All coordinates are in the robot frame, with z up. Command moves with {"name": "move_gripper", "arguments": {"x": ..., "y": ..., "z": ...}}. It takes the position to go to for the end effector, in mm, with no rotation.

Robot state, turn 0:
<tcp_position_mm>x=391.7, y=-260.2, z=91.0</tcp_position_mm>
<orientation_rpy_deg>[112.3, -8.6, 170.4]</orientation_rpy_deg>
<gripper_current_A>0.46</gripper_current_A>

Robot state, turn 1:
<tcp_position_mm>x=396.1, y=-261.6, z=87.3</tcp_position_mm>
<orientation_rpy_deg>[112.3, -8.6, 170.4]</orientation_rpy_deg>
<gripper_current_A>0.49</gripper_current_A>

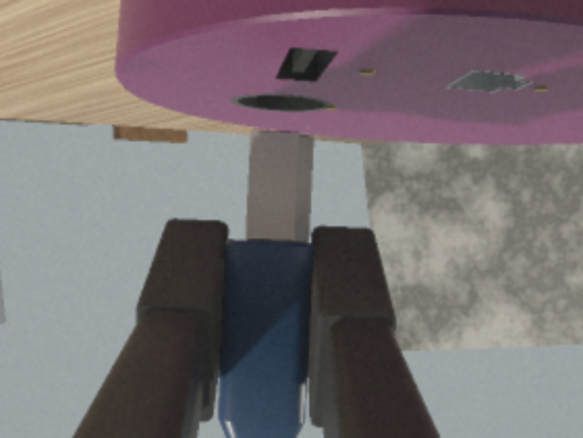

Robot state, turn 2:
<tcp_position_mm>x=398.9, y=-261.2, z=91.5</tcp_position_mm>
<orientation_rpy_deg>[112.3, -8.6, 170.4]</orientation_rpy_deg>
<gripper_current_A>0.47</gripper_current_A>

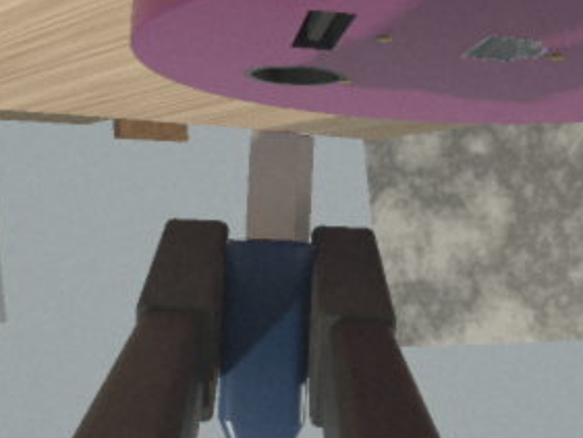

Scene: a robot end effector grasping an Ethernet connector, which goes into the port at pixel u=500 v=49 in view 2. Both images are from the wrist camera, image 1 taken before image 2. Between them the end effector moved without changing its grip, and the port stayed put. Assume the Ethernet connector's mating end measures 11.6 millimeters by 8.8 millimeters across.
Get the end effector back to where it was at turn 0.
{"name": "move_gripper", "arguments": {"x": 391.7, "y": -260.2, "z": 91.0}}
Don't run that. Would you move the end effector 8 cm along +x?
{"name": "move_gripper", "arguments": {"x": 478.9, "y": -261.2, "z": 91.5}}
